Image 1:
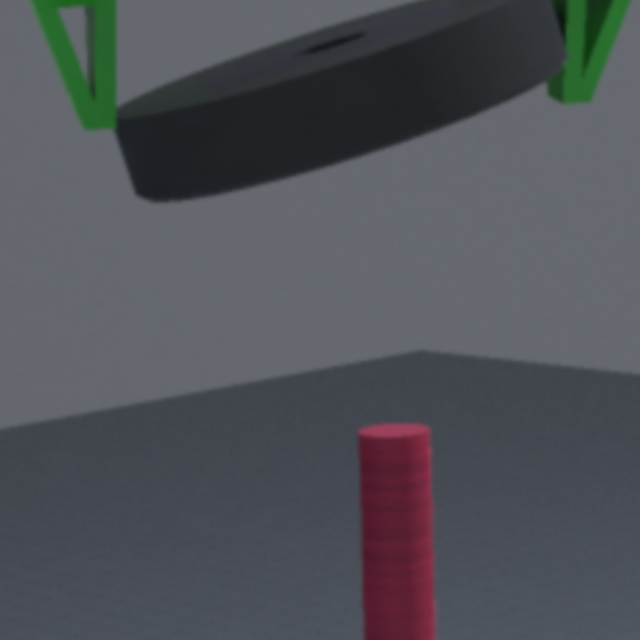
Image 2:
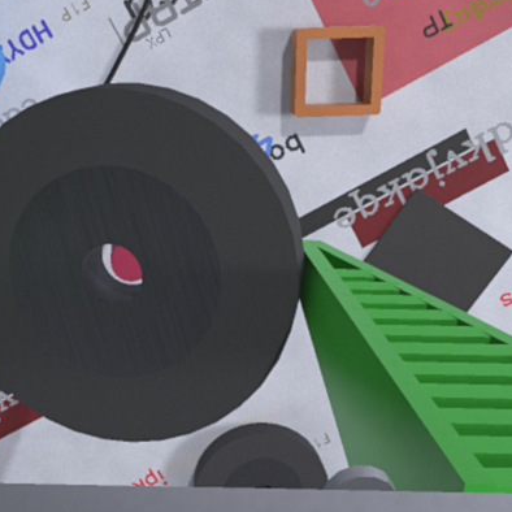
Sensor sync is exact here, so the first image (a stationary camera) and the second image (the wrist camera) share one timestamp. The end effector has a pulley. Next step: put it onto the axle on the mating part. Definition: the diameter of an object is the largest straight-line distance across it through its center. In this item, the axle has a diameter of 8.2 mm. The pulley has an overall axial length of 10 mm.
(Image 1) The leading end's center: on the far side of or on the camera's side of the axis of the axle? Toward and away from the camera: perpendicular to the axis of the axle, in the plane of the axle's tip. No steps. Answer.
Far side
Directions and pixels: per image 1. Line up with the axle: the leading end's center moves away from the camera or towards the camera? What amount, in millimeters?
Towards, 10.5 mm
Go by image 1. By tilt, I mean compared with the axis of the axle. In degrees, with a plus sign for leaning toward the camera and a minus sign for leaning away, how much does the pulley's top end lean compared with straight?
+4.5°
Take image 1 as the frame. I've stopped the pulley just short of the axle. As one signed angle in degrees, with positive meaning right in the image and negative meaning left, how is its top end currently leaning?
-16.0°
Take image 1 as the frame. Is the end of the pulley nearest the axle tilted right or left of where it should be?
right
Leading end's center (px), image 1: (355, 127)
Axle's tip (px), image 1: (394, 430)
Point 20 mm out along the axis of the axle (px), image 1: (389, 257)
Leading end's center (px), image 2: (130, 256)
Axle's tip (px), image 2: (131, 262)
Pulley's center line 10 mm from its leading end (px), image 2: (112, 274)
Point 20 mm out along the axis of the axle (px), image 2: (133, 293)
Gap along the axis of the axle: 34.7 mm
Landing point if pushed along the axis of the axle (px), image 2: (126, 207)
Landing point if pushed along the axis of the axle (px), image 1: (363, 415)
